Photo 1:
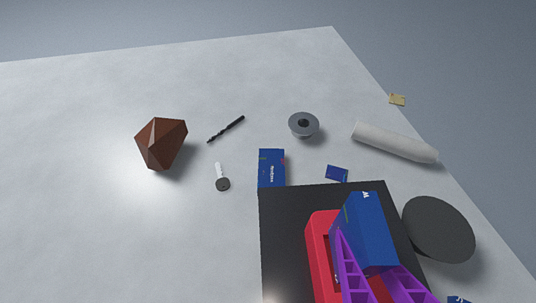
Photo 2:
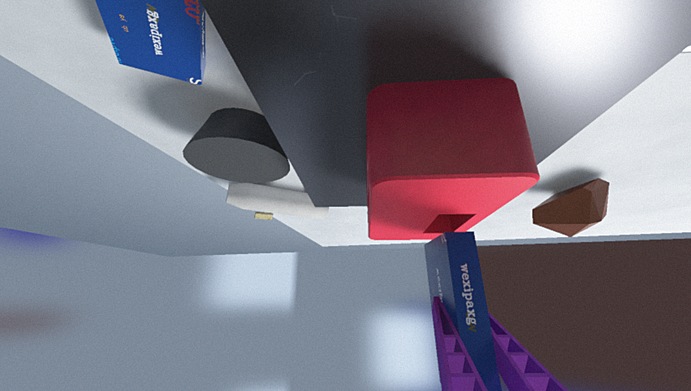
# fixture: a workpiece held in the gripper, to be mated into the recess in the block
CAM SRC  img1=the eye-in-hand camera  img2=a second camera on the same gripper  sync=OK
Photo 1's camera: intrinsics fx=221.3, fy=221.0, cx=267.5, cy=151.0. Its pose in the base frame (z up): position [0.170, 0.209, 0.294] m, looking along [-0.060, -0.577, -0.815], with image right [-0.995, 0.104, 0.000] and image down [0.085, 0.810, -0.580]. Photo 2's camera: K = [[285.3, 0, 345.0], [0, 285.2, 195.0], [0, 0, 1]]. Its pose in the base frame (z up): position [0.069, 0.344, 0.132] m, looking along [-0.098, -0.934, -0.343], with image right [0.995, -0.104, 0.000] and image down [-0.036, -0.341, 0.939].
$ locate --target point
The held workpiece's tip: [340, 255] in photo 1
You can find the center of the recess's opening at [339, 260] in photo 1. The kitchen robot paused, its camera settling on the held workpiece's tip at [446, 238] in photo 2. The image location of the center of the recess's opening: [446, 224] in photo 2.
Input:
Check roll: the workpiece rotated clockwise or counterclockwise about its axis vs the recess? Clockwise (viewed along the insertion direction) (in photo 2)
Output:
clockwise
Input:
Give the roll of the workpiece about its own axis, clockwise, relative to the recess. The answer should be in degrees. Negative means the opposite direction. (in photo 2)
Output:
3.9
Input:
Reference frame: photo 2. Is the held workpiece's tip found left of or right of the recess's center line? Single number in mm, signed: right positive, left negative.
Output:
-0.9
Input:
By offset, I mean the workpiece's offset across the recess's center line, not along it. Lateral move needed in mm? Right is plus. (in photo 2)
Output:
0.9 mm
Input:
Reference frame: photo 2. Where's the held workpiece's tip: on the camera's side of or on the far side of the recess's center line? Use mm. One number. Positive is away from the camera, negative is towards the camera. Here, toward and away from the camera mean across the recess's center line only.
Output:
2.7
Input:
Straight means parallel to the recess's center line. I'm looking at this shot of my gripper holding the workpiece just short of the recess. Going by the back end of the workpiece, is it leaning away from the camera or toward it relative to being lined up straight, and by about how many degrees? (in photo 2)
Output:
Away from the camera, 1.9°
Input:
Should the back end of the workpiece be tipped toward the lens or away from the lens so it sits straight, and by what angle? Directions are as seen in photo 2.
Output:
Toward the lens, 1.9°
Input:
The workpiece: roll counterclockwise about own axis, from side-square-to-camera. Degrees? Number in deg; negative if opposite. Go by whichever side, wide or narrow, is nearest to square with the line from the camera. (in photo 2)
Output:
-19.8
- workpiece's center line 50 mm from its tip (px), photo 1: [359, 237]
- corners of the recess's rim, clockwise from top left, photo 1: [322, 234], [343, 233], [358, 291], [334, 292]
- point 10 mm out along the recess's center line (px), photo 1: [342, 258]
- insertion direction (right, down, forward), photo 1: [0.00, 0.58, 0.81]
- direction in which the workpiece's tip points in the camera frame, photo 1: [0.03, 0.60, 0.80]
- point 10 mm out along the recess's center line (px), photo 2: [448, 242]
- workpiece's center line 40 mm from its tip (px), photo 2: [457, 315]
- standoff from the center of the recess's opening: 7.2 mm
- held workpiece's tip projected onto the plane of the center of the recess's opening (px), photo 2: [444, 226]
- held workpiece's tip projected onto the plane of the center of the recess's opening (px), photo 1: [338, 257]
